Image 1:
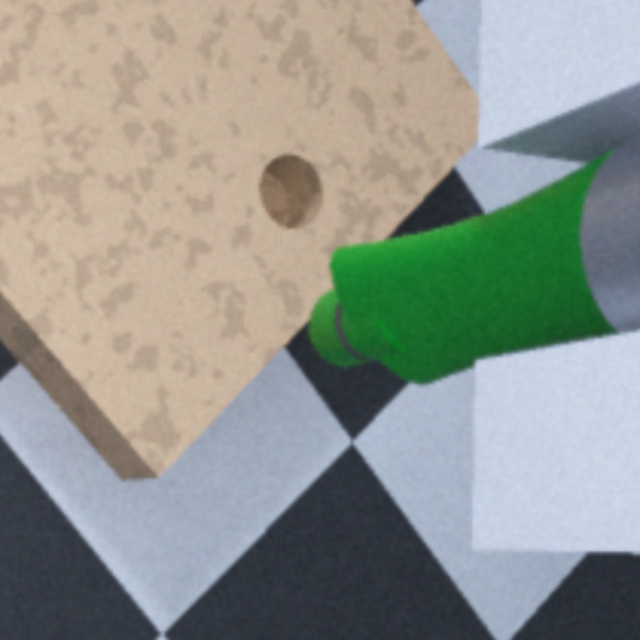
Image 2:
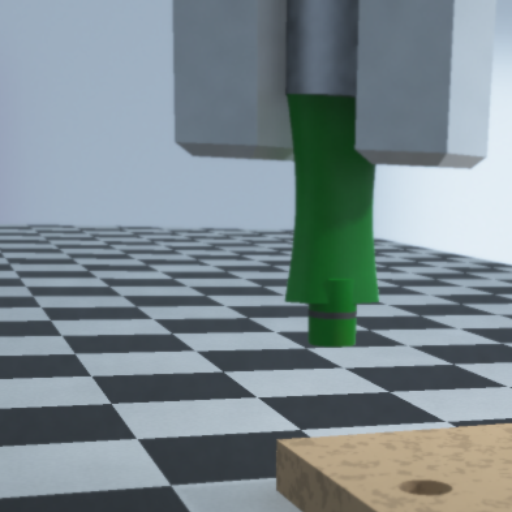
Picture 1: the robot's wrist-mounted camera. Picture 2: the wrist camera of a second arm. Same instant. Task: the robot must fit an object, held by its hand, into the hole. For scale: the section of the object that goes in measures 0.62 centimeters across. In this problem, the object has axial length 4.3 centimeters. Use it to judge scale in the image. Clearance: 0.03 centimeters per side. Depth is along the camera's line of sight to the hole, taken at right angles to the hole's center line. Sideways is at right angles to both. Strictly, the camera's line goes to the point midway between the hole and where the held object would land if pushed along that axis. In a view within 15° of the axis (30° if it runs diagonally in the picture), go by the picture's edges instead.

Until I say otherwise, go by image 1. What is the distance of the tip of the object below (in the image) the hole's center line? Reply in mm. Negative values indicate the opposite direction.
12.3
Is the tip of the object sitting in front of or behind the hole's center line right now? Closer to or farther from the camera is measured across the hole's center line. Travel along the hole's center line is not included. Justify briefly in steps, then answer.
Image 1: leading end at (340, 327), hole at (291, 191)
Image 2: leading end at (331, 343), hole at (425, 487)
Let g be the gap along the axis, d the offset away from image 1's camera, and s the offset downward in image 1
s ≈ 12.3 mm
In image 1 it looks -0.3 mm out along the axis: 0.59 g + 0.8 d - 0.07 s = -0.3
In image 2 it looks 18.1 mm out along the axis: 0.96 g - 0.28 d - 0.02 s = 18.1
Solving: g = 15.9 mm, d = -11.0 mm
Final answer: In front
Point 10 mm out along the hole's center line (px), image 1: (358, 161)
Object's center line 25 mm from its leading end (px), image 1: (592, 263)
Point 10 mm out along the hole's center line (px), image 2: (428, 409)
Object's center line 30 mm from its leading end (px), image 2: (337, 100)
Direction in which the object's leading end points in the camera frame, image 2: [-0.04, 0.96, 0.26]
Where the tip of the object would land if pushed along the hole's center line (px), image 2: (329, 461)
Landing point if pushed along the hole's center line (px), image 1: (234, 354)
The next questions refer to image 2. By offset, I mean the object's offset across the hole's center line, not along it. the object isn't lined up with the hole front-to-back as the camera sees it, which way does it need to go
forward, toward the camera
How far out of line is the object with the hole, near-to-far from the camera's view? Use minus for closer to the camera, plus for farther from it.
+10.8 mm
